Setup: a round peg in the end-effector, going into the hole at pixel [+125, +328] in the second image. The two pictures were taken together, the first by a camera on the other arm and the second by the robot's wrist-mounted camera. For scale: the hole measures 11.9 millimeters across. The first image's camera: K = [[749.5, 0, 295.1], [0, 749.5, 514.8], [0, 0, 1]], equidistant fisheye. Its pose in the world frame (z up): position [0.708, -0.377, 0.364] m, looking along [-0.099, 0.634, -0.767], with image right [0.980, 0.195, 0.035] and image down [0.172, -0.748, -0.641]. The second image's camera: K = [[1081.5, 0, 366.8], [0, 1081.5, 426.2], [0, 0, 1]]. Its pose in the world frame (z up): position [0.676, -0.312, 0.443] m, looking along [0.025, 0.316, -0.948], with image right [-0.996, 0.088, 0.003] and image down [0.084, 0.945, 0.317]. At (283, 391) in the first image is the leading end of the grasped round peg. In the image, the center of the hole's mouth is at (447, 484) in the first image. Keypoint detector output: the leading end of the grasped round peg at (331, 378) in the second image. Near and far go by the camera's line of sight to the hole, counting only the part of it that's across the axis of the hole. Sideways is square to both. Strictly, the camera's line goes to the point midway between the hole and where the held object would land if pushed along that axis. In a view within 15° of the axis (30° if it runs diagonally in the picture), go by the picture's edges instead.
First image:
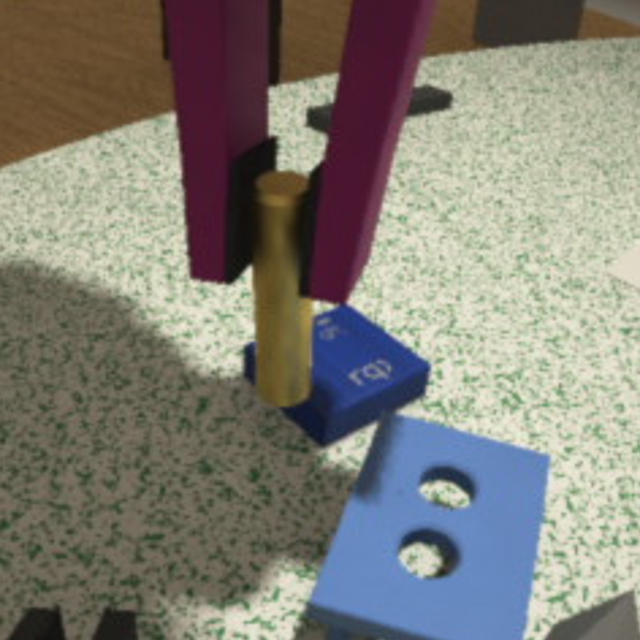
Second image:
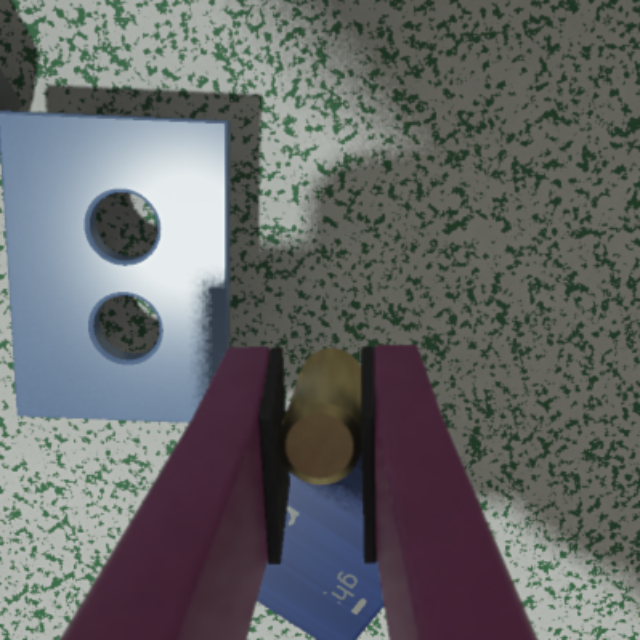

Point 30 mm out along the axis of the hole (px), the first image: (478, 369)
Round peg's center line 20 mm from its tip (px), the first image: (283, 317)
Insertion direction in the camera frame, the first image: [-0.04, 0.64, 0.77]
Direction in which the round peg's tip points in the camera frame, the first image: [-0.01, 0.56, 0.83]
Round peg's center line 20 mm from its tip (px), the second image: (327, 401)
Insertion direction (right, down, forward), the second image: [0.00, -0.32, 0.95]
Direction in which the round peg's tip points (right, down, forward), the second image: [0.00, -0.22, 0.98]
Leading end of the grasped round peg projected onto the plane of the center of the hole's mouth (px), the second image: (333, 364)
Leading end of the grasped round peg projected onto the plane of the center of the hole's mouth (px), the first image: (282, 422)

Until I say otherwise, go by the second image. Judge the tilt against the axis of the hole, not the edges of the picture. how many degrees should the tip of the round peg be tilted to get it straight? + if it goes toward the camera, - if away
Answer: +5.0°

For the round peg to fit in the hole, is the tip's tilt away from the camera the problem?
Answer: Yes

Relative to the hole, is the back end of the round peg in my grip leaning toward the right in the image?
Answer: No

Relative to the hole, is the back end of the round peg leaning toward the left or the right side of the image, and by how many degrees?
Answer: Toward the left side, 2.7 degrees

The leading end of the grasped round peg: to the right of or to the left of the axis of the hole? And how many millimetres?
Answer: 36.0 mm right
